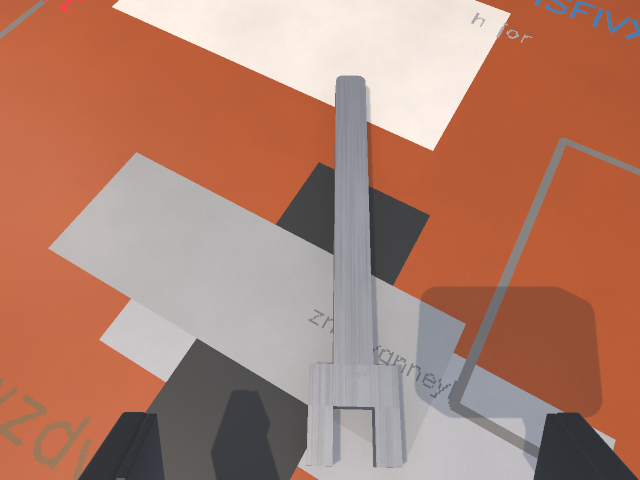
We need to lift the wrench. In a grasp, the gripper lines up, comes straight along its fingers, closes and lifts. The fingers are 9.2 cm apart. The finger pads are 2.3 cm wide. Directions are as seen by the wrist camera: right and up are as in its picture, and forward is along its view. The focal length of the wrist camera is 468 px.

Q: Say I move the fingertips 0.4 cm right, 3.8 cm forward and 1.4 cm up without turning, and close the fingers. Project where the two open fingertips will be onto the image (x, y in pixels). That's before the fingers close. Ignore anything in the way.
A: [214, 355] and [497, 356]

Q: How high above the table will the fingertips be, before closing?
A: 1.4 cm

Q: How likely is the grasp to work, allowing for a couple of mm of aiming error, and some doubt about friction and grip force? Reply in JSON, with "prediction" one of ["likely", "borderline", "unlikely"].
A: {"prediction": "likely"}

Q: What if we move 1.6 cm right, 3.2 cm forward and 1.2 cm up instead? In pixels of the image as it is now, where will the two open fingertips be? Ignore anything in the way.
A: [248, 366] and [541, 366]

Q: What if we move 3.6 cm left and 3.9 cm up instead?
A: [12, 290] and [390, 292]

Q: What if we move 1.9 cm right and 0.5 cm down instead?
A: [240, 469] and [615, 468]

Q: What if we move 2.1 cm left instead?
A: [73, 450] and [450, 450]

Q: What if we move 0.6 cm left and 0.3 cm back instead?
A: [131, 456] and [519, 456]

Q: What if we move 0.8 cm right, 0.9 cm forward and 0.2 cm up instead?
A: [203, 429] and [551, 429]
